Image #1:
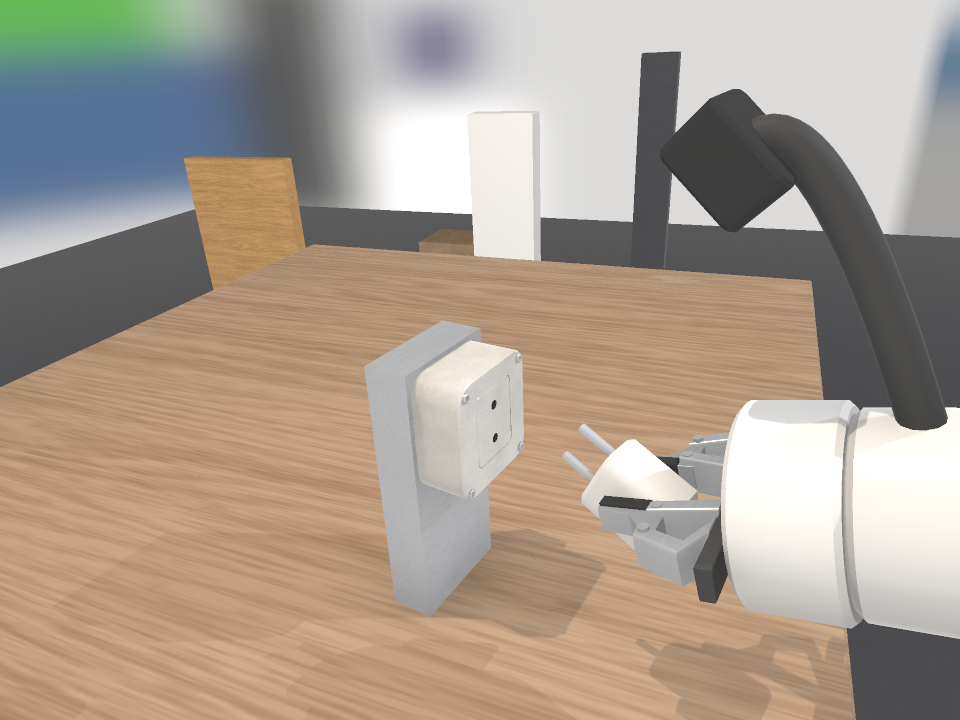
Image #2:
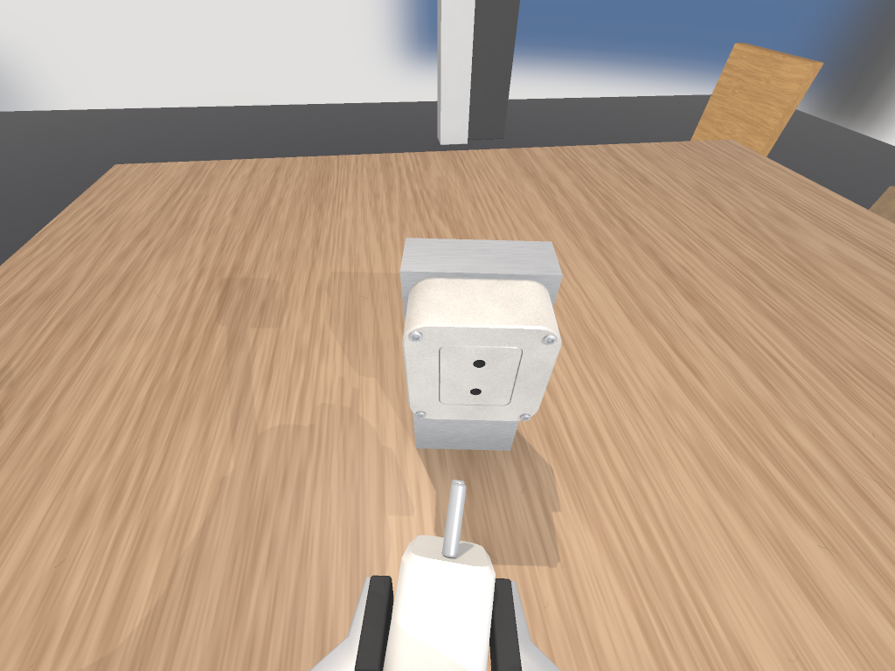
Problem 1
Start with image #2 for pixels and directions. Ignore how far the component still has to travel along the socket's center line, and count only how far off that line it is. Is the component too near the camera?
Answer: Yes

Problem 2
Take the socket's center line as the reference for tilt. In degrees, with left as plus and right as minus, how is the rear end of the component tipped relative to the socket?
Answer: +9°

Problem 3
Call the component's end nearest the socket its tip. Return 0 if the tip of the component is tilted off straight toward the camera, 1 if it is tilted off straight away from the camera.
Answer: 0

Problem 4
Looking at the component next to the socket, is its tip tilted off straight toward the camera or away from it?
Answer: Its tip is tilted off toward the camera.

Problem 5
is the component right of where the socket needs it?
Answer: no

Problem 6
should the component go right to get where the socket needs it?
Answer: yes

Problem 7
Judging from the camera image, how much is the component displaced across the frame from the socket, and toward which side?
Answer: 8 mm toward the left
